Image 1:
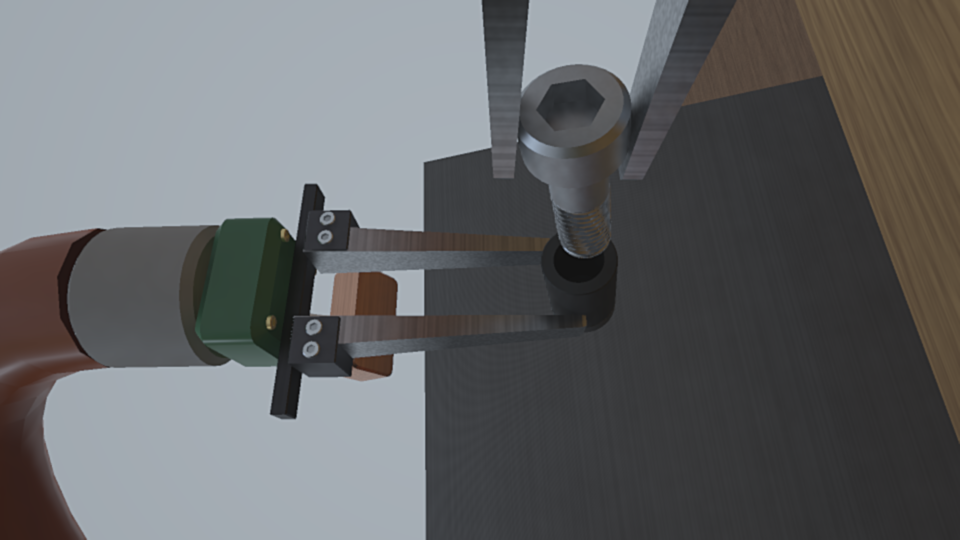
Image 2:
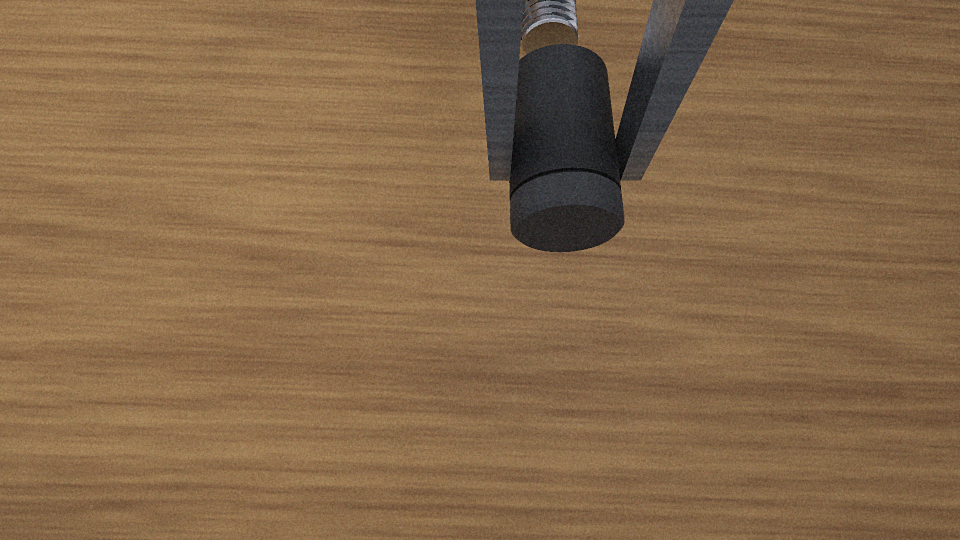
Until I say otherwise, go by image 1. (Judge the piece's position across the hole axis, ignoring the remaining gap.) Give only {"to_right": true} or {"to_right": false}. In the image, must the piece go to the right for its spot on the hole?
{"to_right": false}
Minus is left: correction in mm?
-2.6 mm
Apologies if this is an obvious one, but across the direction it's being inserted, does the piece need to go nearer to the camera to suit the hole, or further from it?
nearer
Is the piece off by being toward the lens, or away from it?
Away from the lens, 0.7 mm.
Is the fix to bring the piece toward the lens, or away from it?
Toward the lens, 0.7 mm.
